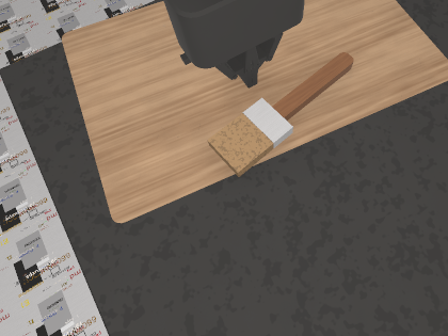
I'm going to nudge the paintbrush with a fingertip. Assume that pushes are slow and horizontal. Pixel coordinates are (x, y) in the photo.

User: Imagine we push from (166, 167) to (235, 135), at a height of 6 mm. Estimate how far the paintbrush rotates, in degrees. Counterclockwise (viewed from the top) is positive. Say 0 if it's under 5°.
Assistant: 0
